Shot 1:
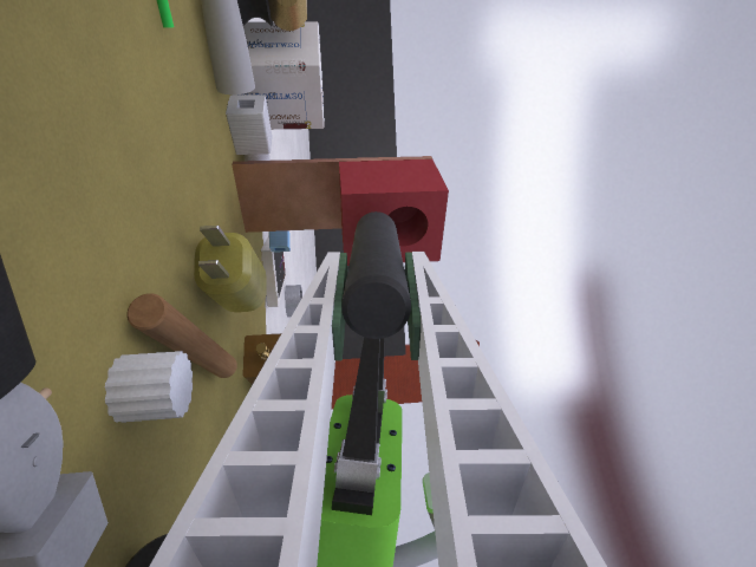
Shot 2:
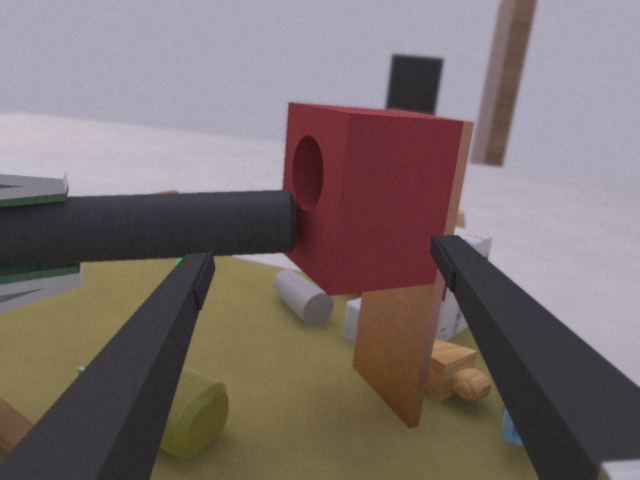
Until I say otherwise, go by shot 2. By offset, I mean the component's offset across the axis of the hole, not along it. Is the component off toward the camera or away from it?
away
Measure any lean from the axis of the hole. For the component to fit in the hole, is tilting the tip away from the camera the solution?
Yes
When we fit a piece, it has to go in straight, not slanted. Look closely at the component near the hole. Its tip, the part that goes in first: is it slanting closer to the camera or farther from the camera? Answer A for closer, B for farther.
A
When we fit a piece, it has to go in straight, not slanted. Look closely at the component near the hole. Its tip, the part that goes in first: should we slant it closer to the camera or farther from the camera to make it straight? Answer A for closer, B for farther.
B
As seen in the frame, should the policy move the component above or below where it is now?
Above
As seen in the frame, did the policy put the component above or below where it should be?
Below
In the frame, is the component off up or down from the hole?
down
